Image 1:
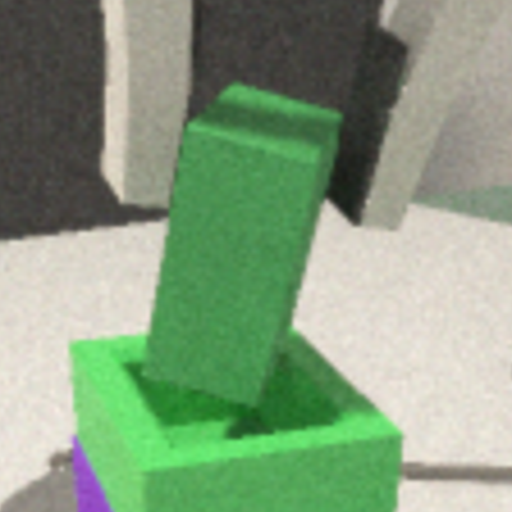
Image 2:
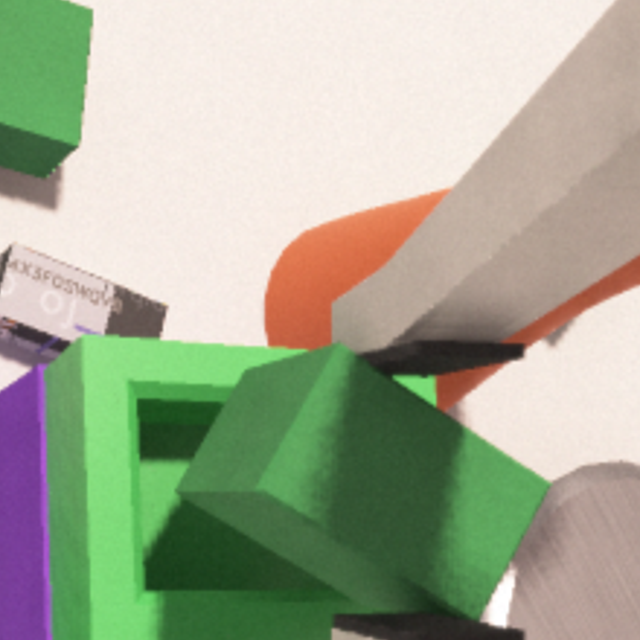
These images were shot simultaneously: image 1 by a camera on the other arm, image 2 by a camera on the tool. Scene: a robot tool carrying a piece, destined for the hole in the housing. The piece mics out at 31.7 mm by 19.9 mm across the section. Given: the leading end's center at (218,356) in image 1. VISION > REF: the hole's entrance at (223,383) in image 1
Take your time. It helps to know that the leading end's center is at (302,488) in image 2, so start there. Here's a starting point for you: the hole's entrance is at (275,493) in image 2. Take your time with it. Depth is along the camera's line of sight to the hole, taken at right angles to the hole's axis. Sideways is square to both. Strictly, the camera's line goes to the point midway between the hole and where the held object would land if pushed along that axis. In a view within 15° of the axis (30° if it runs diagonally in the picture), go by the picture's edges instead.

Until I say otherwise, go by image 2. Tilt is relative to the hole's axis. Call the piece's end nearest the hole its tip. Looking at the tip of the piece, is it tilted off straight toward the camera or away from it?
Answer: Away

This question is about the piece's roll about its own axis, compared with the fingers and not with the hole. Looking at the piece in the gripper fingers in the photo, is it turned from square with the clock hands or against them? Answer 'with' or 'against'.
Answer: with

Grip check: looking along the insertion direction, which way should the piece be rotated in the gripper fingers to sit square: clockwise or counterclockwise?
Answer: Counterclockwise

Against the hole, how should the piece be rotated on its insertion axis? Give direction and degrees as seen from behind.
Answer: Anticlockwise 30°

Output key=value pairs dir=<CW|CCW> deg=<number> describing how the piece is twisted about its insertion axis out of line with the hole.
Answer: dir=CW deg=30

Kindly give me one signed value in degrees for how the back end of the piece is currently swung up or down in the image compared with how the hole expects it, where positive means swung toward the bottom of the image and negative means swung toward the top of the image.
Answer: +7°

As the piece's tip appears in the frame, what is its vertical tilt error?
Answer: Tip tilted up

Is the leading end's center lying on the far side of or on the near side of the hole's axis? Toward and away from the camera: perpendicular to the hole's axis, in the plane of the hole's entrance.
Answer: Far side

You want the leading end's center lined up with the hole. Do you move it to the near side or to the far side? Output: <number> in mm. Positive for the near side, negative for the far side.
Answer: 2.2
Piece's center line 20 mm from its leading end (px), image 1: (242,248)
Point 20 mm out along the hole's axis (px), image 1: (223,272)
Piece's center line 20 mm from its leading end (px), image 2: (349,487)
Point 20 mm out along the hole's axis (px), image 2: (335,467)
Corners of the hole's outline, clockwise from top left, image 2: (141,394), (390,407), (402,586), (148,589)
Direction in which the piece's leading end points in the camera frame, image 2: [-0.36, 0.00, 0.93]
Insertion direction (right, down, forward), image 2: [-0.46, 0.17, 0.87]
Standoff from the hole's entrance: 4.2 mm
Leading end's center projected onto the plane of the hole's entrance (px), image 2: (290,493)
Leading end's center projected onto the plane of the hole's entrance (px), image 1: (218,378)

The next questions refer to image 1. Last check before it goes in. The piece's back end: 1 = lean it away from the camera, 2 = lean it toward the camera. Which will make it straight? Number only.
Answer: 1

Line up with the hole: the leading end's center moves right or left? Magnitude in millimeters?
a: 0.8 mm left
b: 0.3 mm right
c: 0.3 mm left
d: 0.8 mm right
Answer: d

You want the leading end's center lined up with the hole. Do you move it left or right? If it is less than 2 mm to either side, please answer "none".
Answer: none
